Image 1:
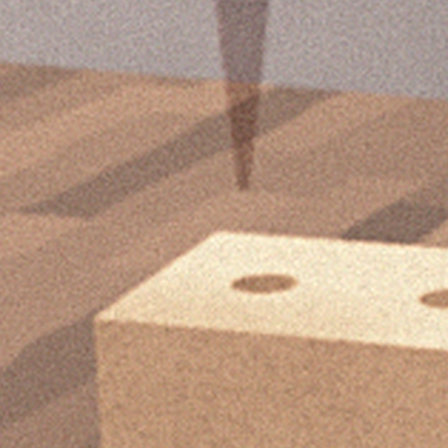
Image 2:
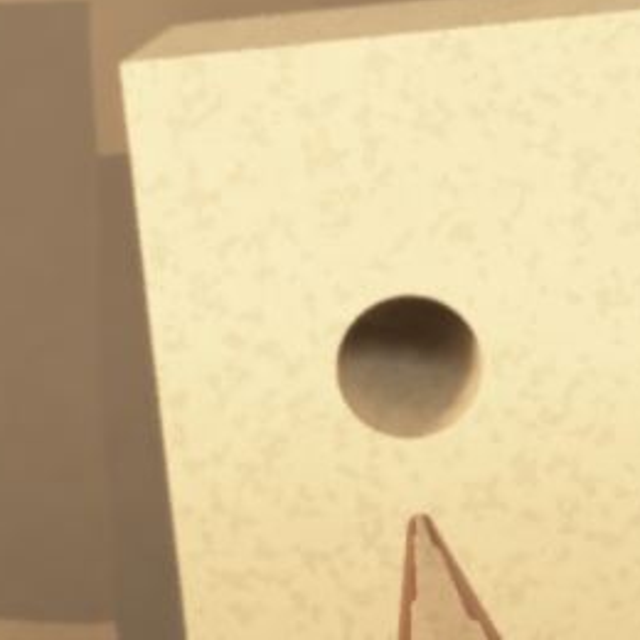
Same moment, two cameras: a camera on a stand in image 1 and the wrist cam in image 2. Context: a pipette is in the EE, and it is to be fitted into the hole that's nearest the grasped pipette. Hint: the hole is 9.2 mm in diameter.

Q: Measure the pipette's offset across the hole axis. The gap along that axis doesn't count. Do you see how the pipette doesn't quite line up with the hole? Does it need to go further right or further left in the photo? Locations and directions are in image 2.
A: It needs to go further right.

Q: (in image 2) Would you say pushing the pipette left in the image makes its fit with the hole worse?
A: Yes

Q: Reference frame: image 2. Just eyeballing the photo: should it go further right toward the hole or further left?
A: It should go further right.

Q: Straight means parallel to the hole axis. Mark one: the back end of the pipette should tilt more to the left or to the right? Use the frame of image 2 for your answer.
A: left

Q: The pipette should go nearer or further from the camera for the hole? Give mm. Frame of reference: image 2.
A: Nearer, 5 mm.

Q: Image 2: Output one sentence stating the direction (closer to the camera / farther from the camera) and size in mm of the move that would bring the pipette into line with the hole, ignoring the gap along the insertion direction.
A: Move it 5 mm closer to the camera.
